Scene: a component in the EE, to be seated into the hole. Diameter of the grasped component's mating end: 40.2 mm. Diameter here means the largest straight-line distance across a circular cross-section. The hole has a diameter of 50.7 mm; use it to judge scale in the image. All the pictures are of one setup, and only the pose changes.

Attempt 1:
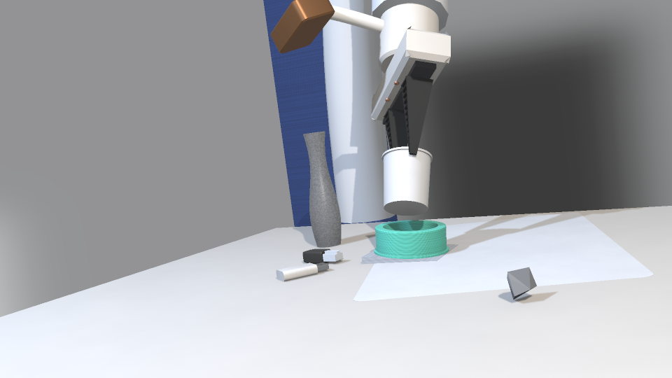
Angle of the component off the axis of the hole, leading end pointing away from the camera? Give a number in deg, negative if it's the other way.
-28.7

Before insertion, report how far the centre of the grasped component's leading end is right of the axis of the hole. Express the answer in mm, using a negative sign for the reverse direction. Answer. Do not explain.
-4
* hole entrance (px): (410, 225)
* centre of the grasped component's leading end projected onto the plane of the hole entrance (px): (406, 226)

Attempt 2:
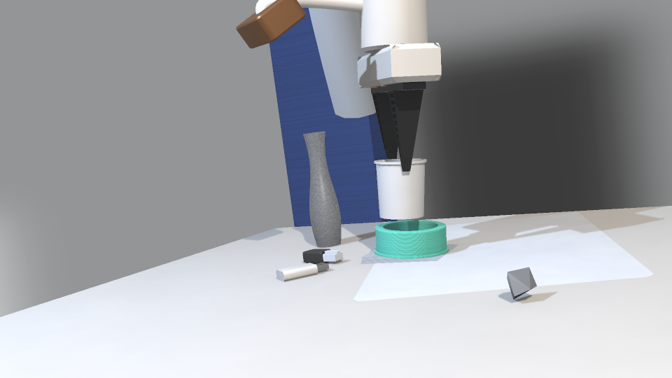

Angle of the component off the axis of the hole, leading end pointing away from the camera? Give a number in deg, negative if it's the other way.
-1.0

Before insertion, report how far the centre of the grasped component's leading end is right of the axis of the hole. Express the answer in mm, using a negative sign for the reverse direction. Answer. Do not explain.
-8
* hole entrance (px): (410, 225)
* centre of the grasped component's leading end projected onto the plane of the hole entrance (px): (402, 226)

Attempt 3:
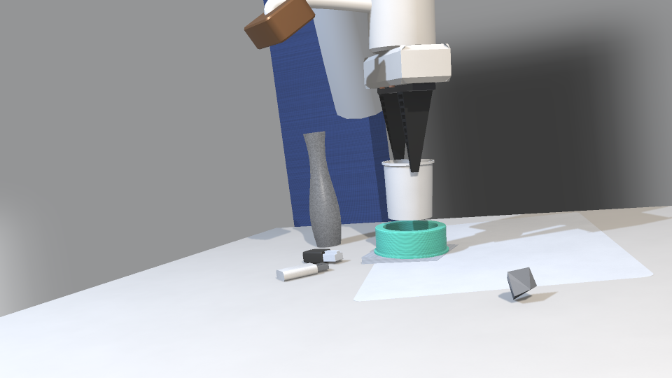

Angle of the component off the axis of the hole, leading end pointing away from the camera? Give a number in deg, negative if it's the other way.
0.0

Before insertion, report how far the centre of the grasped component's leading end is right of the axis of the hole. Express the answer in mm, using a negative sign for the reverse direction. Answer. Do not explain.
0
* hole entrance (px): (410, 225)
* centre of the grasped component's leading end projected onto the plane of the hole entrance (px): (410, 225)

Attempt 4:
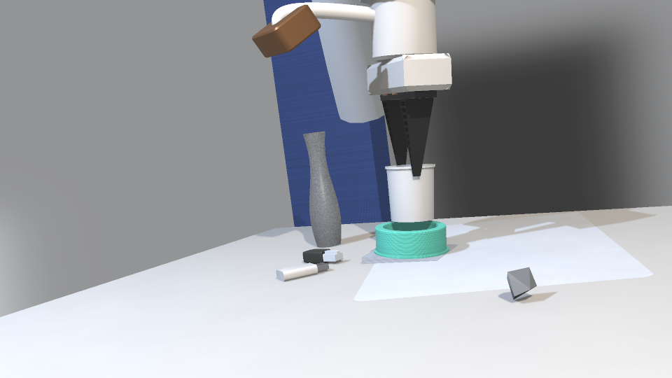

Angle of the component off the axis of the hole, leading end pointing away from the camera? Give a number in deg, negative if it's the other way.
-2.7

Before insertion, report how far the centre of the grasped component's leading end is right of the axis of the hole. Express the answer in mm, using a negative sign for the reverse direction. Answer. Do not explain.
+2
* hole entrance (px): (410, 225)
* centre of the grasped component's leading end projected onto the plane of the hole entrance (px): (412, 222)

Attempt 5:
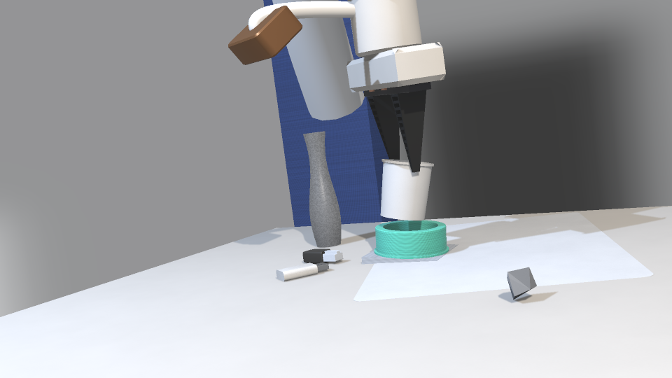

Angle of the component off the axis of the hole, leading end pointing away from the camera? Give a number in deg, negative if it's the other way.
-2.6

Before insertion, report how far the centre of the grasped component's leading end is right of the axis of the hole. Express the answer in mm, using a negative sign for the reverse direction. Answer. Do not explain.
-7
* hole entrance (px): (410, 225)
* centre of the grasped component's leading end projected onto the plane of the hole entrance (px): (402, 226)

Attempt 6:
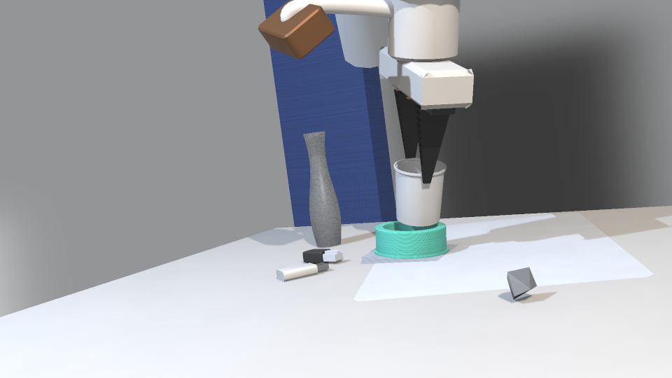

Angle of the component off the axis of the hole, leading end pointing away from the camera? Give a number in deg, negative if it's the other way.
+13.1

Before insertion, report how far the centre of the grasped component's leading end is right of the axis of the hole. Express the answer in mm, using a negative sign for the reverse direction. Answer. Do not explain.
+7
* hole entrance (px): (410, 225)
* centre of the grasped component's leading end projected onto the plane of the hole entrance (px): (418, 223)

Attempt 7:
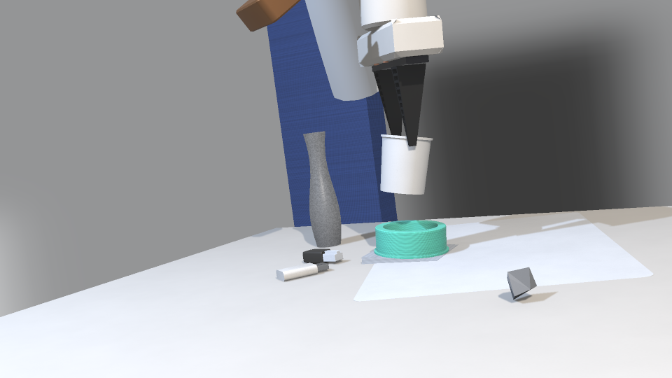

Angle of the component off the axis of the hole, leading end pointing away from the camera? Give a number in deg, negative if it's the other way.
-2.5

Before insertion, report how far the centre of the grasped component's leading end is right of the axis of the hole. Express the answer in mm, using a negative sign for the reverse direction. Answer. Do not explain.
-6
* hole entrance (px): (410, 225)
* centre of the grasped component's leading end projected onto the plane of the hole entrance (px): (403, 225)

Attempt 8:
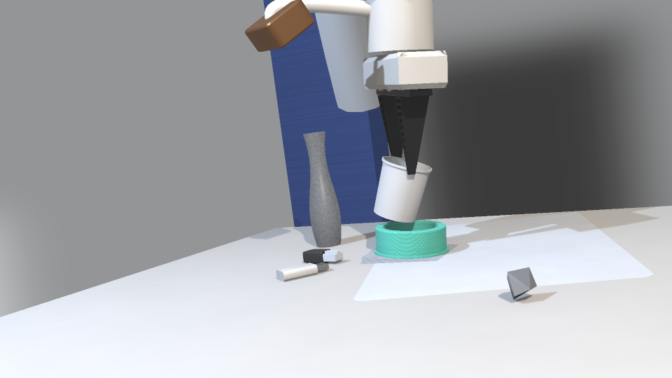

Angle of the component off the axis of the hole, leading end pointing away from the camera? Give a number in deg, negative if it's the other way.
+5.3

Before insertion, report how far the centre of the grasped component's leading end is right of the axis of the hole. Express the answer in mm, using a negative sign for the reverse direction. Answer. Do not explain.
-14
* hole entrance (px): (410, 225)
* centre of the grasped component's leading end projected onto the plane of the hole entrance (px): (394, 223)
